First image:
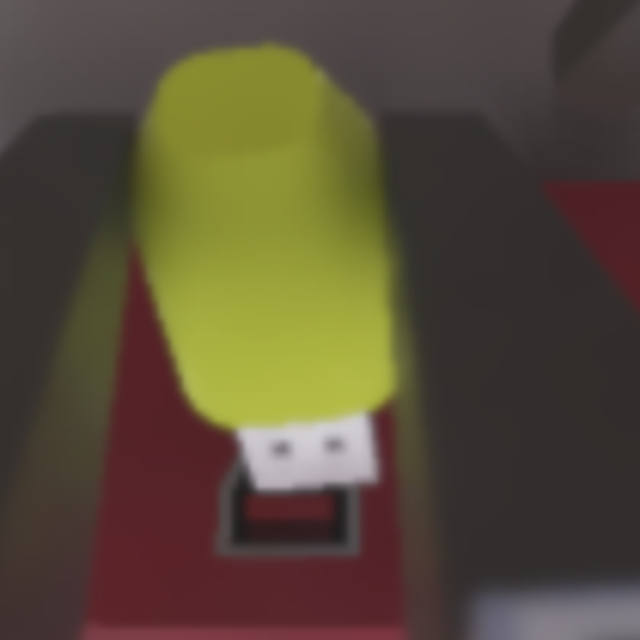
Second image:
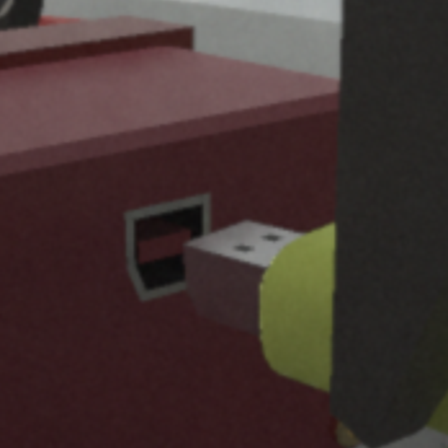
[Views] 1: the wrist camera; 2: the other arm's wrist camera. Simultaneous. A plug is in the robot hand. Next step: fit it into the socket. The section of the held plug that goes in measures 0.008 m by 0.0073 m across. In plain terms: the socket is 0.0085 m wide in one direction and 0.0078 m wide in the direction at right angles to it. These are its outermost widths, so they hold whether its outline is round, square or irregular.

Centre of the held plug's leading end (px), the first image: (314, 441)
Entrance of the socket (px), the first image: (289, 501)
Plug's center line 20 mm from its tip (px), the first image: (276, 276)
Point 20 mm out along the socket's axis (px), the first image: (283, 349)
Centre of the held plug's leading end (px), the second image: (216, 269)
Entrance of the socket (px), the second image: (169, 248)
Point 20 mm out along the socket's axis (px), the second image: (300, 304)
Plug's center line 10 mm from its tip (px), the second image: (295, 292)
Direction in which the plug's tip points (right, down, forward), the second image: [-0.62, -0.26, 0.74]
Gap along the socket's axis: 1.03 cm
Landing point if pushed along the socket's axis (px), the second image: (153, 242)
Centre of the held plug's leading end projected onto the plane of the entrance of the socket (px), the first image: (315, 513)
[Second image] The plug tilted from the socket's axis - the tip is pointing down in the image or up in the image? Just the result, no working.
Down
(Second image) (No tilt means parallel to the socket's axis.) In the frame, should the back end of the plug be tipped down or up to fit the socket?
down
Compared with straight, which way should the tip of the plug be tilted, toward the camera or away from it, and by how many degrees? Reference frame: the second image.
Away from the camera, 4.1°
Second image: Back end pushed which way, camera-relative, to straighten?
Toward the camera.
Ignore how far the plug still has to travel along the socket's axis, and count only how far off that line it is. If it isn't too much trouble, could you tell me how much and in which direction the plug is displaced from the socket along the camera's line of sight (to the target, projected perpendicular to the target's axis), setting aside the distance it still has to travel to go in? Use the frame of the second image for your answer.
2.2 mm toward the camera
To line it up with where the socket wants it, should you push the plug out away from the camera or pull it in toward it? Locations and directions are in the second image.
Push out
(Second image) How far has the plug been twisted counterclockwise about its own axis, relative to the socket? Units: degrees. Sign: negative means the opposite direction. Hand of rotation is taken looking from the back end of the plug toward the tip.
2.6
